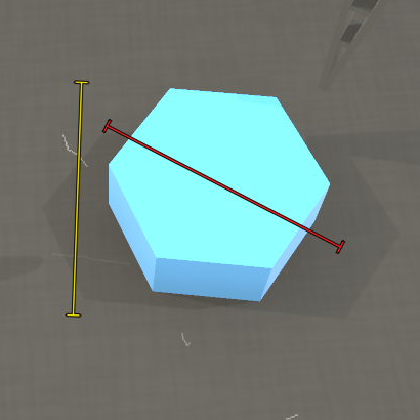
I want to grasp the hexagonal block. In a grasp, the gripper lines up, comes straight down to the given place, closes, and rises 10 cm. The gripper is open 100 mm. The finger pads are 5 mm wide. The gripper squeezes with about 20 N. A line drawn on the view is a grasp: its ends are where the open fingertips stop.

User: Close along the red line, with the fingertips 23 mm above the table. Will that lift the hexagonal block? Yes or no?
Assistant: Yes
